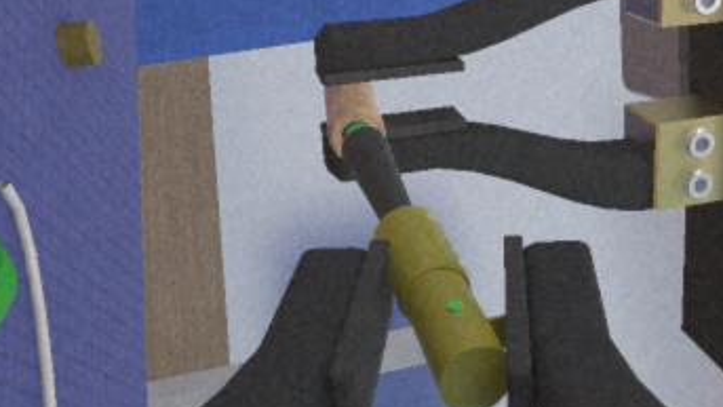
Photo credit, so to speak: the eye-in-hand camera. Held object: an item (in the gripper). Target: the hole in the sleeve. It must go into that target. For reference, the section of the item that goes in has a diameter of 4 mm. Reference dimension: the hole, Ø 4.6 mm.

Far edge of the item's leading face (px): [361, 149]
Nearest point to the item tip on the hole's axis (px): [358, 143]
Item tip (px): [359, 136]
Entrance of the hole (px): [357, 136]
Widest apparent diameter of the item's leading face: 29 px
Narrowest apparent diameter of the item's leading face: 26 px
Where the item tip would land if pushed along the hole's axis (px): [357, 129]
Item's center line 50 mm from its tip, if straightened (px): [397, 320]
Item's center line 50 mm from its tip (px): [452, 330]
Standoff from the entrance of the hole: 3.4 mm
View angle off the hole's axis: 19 deg
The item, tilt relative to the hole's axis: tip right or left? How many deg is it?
Left, 5 deg
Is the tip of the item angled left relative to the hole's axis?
Yes
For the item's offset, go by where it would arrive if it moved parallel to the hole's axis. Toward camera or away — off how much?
1.0 mm toward the camera.
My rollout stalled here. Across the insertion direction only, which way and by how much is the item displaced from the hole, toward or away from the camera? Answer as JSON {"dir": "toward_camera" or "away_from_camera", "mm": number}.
{"dir": "toward_camera", "mm": 1.0}
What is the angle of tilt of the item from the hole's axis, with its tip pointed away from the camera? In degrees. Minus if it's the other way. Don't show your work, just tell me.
-3
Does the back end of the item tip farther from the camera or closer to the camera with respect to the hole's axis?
Farther
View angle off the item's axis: 22 deg
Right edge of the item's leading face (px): [373, 133]
